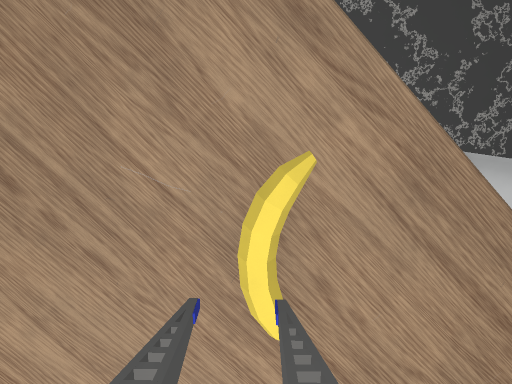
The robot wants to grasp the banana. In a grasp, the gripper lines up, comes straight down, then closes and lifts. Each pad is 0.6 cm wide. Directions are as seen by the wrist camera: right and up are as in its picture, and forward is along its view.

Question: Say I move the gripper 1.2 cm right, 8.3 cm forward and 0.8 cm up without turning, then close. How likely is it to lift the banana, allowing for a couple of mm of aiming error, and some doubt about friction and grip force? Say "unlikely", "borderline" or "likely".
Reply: likely

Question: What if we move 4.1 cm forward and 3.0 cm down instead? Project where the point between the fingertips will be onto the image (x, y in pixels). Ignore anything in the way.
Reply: (241, 328)

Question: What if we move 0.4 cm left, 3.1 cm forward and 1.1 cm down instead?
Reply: (233, 305)

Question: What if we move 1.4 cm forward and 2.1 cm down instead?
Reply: (238, 332)

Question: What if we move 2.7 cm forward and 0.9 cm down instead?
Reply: (239, 304)

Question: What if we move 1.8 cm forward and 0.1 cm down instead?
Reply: (239, 295)

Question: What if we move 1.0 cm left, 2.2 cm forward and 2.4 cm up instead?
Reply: (221, 250)

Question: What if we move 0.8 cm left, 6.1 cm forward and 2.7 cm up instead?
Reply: (231, 236)

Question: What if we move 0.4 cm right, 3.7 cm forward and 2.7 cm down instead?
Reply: (246, 326)
